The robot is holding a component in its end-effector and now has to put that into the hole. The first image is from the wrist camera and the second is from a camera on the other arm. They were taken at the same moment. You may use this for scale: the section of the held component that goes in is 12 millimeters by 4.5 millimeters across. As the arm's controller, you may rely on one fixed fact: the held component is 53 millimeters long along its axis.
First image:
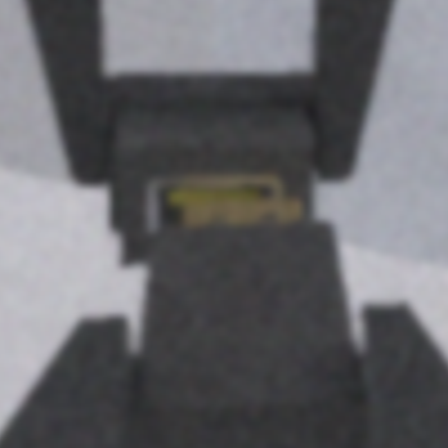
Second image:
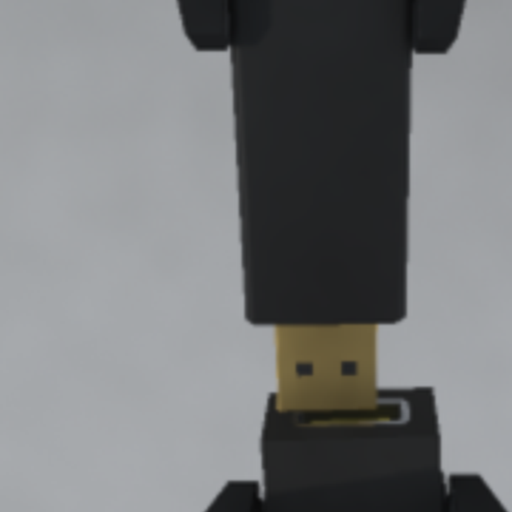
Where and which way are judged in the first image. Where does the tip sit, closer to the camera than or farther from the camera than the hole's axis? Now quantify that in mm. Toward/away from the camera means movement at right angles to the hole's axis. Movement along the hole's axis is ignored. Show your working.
The first image: tip at (243, 220), hole at (215, 207)
The second image: tip at (327, 402), hole at (350, 413)
Let g be the gap along the axis, d the offset away from the first image's camera, and s the offset to the right in the first image
s ≈ 2.7 mm
In the first image it looks 1.6 mm out along the axis: 0.35 g + 0.94 d - 0.02 s = 1.6
In the second image it looks 1.4 mm out along the axis: 0.9 g + 0.44 d - 0.03 s = 1.4
Solving: g = 1.0 mm, d = 1.4 mm
Answer: 1.4 mm farther

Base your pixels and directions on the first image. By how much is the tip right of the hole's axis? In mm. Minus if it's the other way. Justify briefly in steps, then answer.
Tip at (243, 220), hole at (215, 207)
Gap along the axis ≈ 0.9 mm
Pushed straight in, it lands at (242, 217)
Its miss has a component of 25.5 px right
Scale that way ≈ 9.36 px/mm
Offset = 25.5 / 9.36 = 2.7 mm
Answer: 2.7

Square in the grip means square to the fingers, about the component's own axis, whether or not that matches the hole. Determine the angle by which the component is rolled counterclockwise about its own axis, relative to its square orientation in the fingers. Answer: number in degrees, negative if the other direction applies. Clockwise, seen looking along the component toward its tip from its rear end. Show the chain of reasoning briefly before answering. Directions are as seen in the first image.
Across its tip, its midline runs from (186, 223) to (299, 217)
Square in the fingers, that would run from (186, 223) to (299, 217)
So it's rolled about 0°
Answer: 0

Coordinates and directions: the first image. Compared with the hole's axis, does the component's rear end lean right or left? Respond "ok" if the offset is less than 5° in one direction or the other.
ok

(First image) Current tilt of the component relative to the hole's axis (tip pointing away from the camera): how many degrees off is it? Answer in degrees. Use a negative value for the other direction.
2

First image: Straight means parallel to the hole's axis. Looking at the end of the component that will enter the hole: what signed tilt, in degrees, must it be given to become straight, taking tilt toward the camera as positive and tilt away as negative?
2°
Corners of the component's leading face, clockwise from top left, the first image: (185, 203), (298, 197), (299, 237), (187, 242)
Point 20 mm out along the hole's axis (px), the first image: (222, 281)
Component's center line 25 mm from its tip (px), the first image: (246, 310)
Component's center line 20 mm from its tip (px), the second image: (324, 247)
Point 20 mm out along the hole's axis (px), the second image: (343, 255)
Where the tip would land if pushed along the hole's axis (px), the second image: (327, 409)

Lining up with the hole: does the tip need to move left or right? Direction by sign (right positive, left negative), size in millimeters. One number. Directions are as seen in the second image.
2.8

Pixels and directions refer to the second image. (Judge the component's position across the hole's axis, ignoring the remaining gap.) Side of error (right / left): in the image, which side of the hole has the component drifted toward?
Left

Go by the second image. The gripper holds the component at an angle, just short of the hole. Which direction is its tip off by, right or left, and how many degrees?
Left, 2 degrees

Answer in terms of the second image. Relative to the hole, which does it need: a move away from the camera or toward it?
toward

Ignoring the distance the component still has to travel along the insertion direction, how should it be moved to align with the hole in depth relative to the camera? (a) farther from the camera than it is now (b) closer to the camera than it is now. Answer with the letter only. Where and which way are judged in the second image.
b
